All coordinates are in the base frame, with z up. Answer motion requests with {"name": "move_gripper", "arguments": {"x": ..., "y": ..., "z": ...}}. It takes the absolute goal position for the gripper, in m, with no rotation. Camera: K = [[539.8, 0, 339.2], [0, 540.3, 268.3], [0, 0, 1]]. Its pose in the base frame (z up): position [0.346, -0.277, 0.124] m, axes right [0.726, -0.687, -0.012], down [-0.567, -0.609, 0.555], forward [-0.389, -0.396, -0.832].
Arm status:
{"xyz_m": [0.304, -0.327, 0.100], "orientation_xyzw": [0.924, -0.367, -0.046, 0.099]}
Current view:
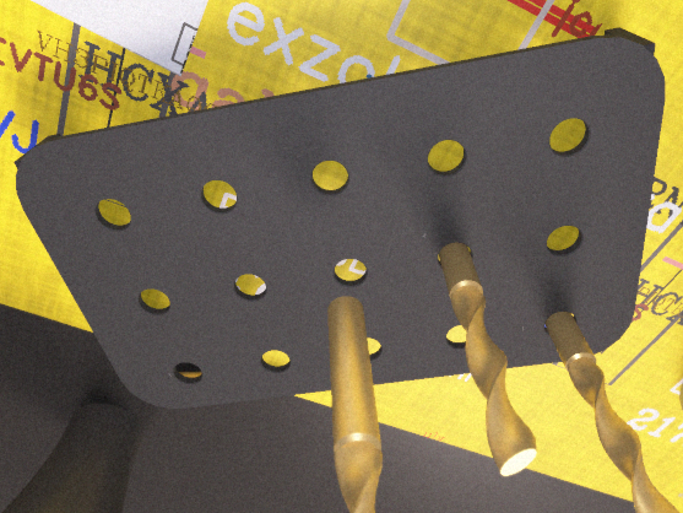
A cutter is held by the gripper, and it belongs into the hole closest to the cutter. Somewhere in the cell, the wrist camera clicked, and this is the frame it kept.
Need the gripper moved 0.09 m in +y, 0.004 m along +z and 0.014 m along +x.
{"name": "move_gripper", "arguments": {"x": 0.318, "y": -0.237, "z": 0.104}}
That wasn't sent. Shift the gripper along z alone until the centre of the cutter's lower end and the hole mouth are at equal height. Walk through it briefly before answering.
Now at [0.304, -0.327, 0.100]
Move by [0.000, 0.000, -0.022]
x: 0.304 + 0.000 = 0.304
y: -0.327 + 0.000 = -0.327
z: 0.100 - 0.022 = 0.078
Answer: {"name": "move_gripper", "arguments": {"x": 0.304, "y": -0.327, "z": 0.078}}
